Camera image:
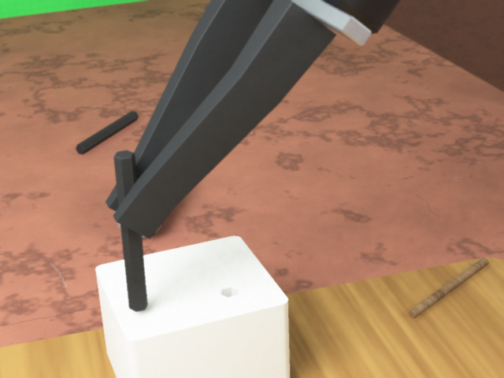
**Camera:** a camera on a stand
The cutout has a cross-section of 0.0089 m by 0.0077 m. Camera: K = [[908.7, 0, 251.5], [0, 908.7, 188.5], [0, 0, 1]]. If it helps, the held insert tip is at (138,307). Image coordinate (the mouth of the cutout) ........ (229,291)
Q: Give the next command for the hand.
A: Move the held insert 40 mm to the right and 10 mm away from the viewer. Then slide it straight in.
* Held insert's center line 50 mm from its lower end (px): (128,204)
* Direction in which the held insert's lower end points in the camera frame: [0.02, 0.89, 0.46]
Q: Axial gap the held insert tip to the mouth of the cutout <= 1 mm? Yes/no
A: No
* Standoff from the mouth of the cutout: 3 mm
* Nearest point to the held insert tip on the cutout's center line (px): (229,285)
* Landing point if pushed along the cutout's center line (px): (139,313)
